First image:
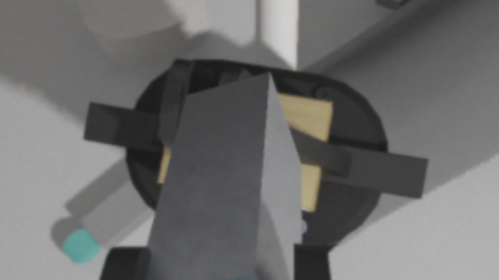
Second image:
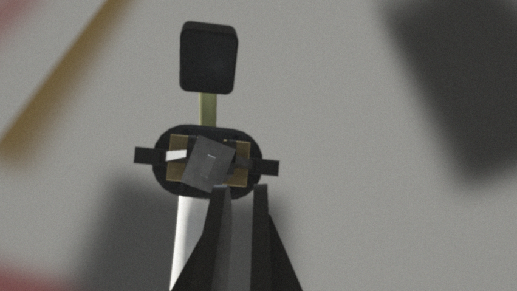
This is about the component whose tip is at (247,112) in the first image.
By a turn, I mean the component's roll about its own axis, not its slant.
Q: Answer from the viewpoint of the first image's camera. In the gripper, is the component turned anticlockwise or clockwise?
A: Anticlockwise
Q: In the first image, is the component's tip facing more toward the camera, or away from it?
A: Away
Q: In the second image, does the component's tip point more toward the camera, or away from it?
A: Toward
